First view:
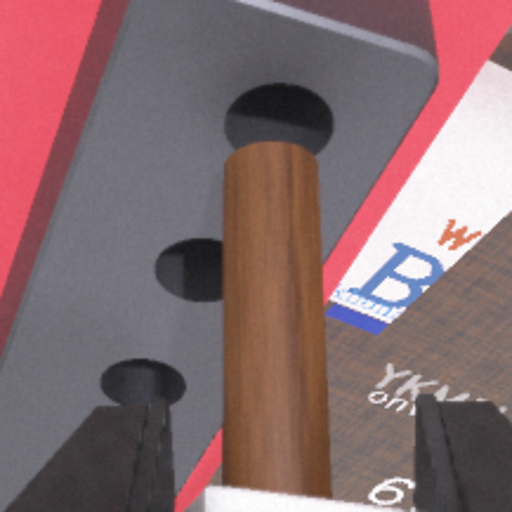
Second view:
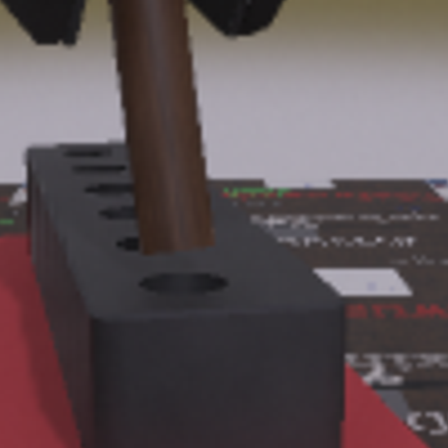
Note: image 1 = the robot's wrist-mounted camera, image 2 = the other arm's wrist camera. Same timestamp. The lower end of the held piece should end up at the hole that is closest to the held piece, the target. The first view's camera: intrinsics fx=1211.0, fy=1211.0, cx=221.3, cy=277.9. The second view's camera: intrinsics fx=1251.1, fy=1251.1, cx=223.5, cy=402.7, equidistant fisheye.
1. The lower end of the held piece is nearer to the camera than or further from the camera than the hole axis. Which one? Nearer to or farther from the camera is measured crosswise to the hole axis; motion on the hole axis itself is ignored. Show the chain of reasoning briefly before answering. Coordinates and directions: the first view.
The first view: leading end at [271, 169], hole at [279, 125]
The second view: leading end at [178, 249], hole at [183, 282]
Let g be the gap along the axis, d the offset away from the first view's camera, and s the offset to the right in the first view
s ≈ -0.9 mm
In the first view it looks 4.4 mm out along the axis: 0.66 g + 0.75 d = 4.4
In the second view it looks 4.3 mm out along the axis: 0.97 g + 0.21 d - 0.13 s = 4.3
Solving: g = 3.8 mm, d = 2.6 mm
Final answer: further

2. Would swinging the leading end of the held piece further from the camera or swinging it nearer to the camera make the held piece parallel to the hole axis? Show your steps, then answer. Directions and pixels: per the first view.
Leading end at [271, 169]
30 mm back along its center line: [276, 438]
If it were straight, that would be at [272, 404]
The difference has a component of 40.0 px further from the camera
At about 6.35 px/mm, that's 40.0 / 6.35 = 6.3 mm
Its tail end leans asin(6.3 / 30) = 12° that way, so its leading end points nearer to the camera
Final answer: further
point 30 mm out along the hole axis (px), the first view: [281, 352]
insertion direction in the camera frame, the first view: [0.02, -0.75, 0.66]
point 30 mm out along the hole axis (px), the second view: [181, 50]
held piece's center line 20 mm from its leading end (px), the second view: [158, 98]
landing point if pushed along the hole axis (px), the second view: [178, 277]
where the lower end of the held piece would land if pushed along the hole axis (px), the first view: [271, 144]
